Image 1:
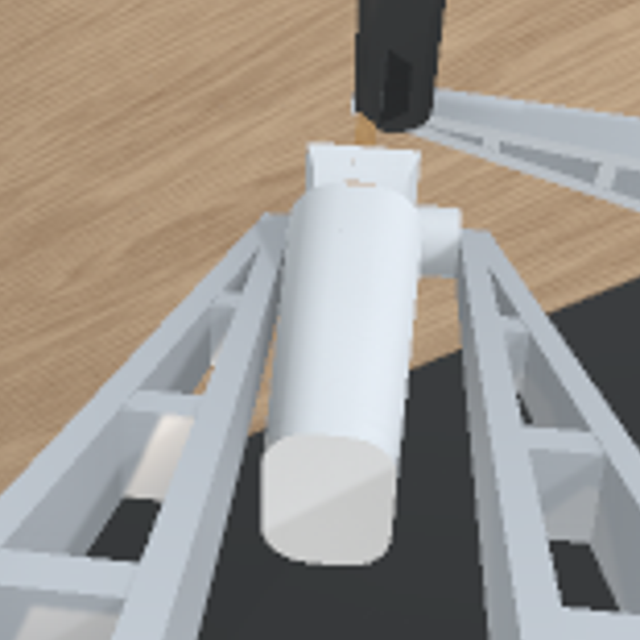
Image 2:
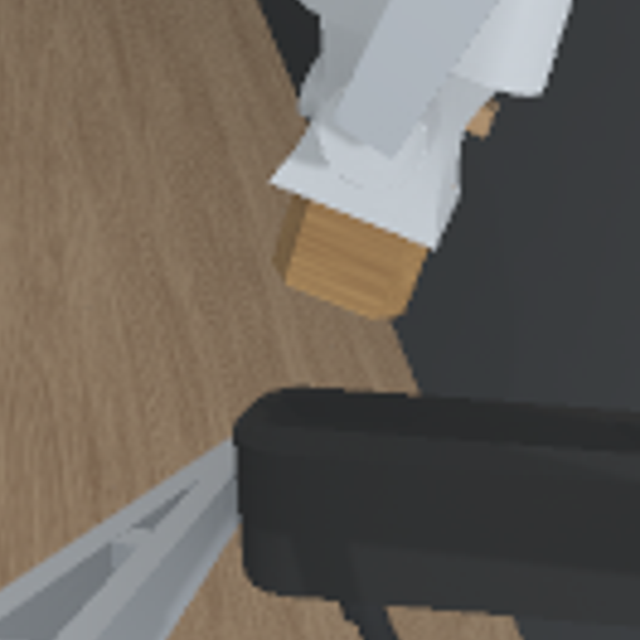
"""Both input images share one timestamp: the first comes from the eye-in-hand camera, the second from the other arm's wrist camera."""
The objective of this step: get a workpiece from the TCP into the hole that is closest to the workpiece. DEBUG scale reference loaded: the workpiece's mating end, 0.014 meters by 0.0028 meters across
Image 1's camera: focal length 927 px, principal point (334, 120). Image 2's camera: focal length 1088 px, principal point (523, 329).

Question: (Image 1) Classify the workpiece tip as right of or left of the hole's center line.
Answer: left

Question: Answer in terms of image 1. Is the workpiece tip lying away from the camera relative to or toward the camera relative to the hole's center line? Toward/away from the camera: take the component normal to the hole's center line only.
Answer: away

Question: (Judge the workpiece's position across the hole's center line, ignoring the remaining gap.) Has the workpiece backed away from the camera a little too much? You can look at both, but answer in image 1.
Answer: Yes

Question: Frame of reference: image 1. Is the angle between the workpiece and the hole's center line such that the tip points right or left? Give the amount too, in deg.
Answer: 1 degree left

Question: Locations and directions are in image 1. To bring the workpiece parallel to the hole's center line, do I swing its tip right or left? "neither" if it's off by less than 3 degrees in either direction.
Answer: neither

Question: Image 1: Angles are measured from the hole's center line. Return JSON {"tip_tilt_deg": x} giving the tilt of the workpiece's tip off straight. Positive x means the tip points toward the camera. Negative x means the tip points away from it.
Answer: {"tip_tilt_deg": -20}

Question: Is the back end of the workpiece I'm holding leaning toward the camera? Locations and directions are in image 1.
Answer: Yes.
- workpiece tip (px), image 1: (365, 151)
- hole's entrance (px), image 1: (395, 88)
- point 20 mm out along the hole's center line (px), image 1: (382, 190)
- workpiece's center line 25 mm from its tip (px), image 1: (354, 251)
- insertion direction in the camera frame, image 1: [0.13, -0.73, 0.67]
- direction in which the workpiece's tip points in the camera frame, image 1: [0.08, -0.47, 0.88]
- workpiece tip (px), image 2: (332, 296)
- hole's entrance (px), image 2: (357, 411)
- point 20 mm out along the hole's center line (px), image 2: (353, 219)
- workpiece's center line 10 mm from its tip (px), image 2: (364, 208)
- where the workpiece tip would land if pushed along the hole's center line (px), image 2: (335, 393)
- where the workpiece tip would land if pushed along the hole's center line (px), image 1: (372, 99)

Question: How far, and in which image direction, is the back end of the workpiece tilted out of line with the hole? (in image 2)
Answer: 18° to the right

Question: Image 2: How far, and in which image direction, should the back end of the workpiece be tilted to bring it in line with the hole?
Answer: 18° to the left
